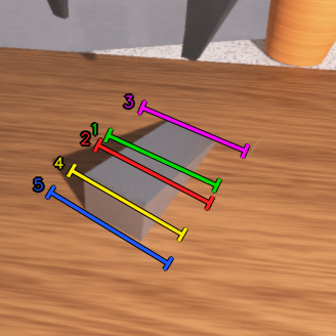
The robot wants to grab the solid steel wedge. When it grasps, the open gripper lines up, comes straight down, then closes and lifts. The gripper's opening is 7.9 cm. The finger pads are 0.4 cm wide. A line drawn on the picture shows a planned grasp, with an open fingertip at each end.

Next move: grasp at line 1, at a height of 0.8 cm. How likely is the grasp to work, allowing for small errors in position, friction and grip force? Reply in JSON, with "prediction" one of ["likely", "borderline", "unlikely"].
{"prediction": "likely"}
